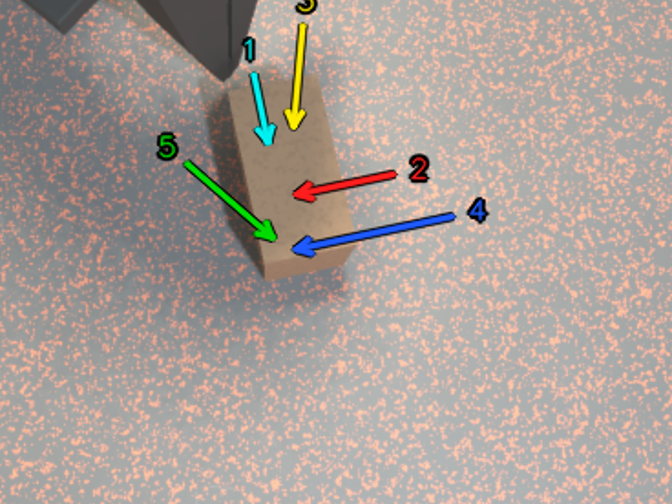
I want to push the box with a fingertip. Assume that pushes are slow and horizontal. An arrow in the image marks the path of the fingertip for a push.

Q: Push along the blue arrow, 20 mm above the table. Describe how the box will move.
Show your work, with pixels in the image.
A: The push goes from [452, 216] to [296, 249].
In the image, it goes mostly left.
The center of mass is at [289, 184].
The push's line passes below the center of mass.
Pushing left, below the center of mass, turns it clockwise.
Answer: It slides, and turns clockwise by about 35° (seen from above).
